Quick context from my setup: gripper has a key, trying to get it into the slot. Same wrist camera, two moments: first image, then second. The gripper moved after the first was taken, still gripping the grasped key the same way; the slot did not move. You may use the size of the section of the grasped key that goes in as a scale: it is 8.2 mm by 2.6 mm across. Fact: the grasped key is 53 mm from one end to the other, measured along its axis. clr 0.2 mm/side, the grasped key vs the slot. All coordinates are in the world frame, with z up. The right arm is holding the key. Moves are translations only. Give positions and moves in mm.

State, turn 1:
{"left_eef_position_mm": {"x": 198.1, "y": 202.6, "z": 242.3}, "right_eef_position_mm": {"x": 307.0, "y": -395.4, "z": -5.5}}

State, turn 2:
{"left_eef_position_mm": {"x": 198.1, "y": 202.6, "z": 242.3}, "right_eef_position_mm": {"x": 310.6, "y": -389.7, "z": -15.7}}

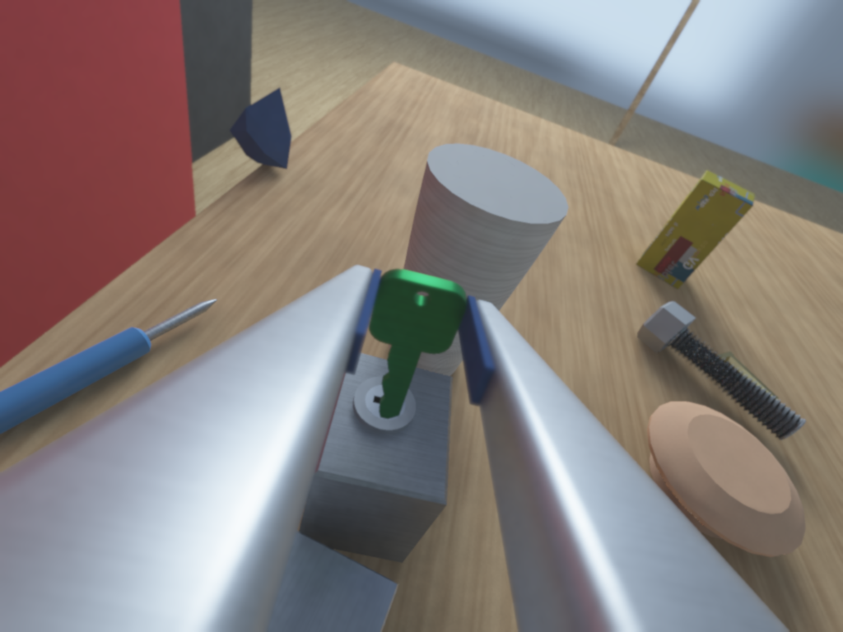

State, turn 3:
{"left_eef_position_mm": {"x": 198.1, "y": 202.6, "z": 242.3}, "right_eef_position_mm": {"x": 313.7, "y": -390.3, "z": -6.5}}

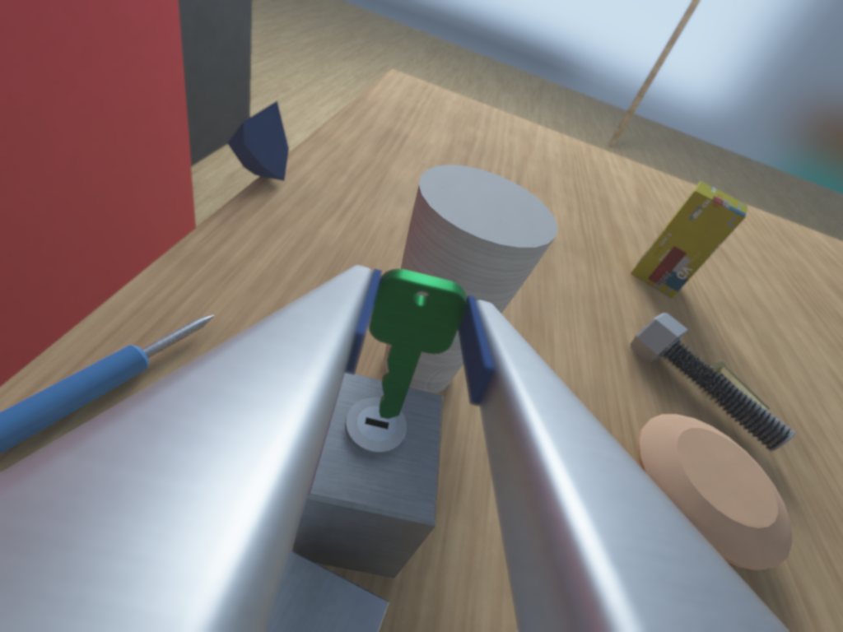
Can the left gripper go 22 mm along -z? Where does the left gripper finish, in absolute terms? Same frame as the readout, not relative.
{"x": 198.1, "y": 202.6, "z": 220.3}
